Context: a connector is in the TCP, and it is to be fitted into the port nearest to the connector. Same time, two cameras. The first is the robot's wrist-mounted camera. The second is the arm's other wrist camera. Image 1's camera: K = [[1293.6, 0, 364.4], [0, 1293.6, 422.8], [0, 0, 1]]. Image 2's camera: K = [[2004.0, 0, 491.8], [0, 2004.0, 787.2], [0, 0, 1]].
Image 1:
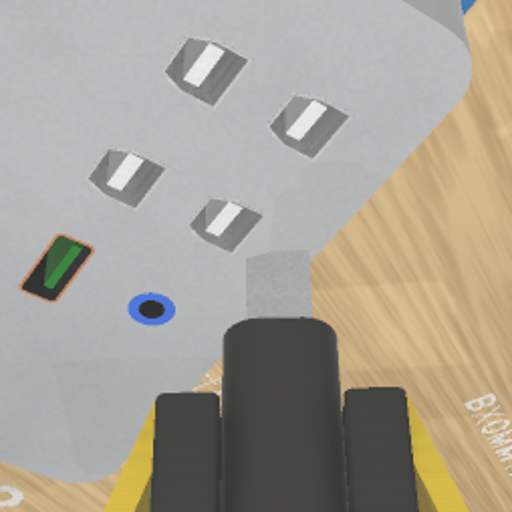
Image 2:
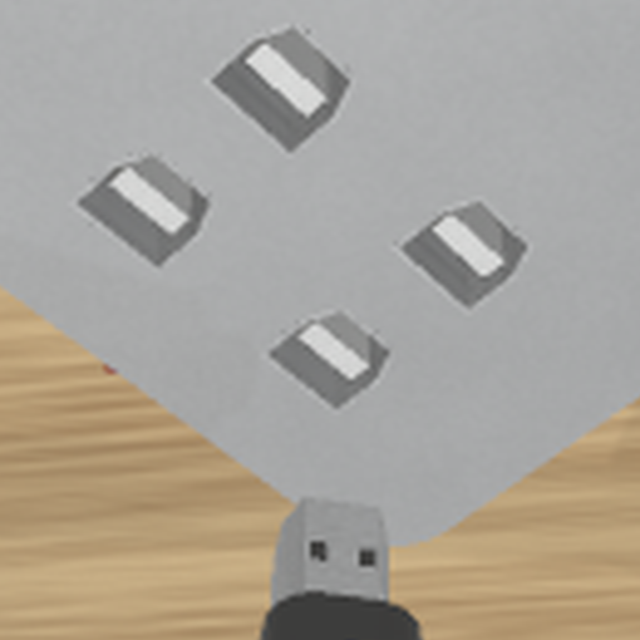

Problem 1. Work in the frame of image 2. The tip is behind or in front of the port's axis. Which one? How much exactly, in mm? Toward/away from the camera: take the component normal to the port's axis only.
in front, 4.3 mm
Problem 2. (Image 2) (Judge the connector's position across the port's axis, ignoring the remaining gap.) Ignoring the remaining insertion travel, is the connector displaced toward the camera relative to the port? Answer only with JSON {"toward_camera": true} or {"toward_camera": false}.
{"toward_camera": true}
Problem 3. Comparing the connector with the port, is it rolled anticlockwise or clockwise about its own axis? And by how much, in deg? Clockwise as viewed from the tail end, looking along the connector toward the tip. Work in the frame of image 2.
anticlockwise, 34°
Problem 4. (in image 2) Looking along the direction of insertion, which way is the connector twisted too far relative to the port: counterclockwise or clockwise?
counterclockwise
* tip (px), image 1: [278, 274]
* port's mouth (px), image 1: [306, 124]
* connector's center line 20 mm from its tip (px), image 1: [281, 404]
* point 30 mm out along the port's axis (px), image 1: [315, 290]
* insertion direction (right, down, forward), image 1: [-0.06, -0.78, 0.62]
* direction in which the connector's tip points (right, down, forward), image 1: [-0.06, -0.77, 0.63]
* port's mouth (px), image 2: [333, 357]
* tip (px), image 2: [333, 535]
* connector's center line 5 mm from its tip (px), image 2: [333, 583]
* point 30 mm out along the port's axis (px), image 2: [335, 610]
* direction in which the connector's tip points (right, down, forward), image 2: [-0.06, -0.77, 0.63]
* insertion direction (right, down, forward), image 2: [-0.05, -0.77, 0.63]
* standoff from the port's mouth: 26.4 mm
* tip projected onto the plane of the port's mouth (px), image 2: [331, 315]
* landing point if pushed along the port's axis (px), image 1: [274, 131]
